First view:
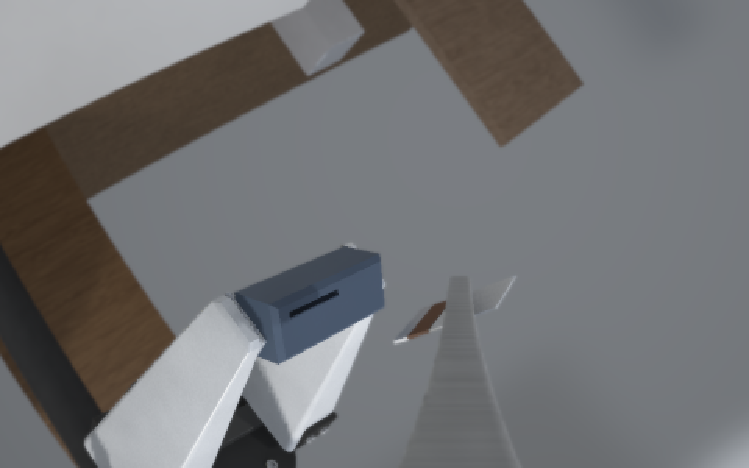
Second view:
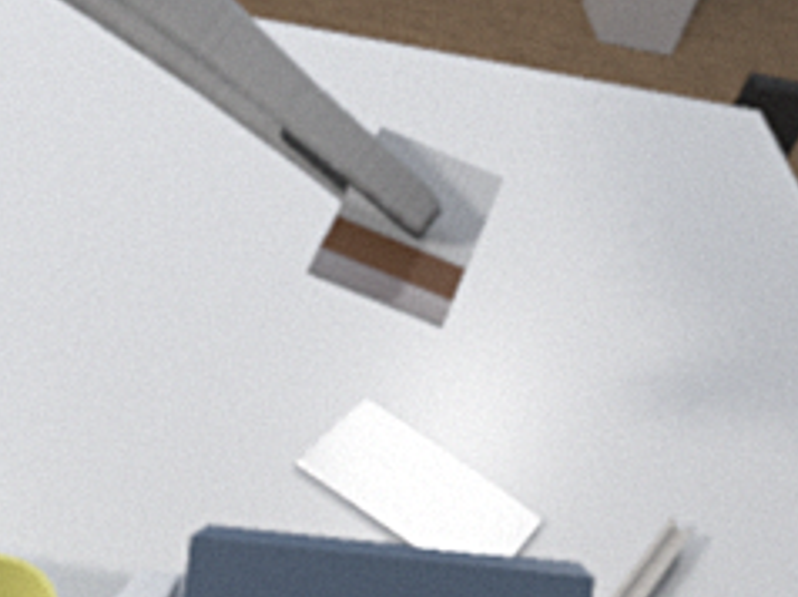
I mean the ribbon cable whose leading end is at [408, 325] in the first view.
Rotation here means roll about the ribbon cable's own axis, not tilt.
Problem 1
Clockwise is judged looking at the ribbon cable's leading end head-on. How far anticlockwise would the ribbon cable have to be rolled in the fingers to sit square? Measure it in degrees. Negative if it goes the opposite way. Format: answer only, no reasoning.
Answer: +1
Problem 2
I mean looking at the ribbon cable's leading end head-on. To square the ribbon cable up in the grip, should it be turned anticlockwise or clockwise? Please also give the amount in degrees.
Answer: 1° anticlockwise
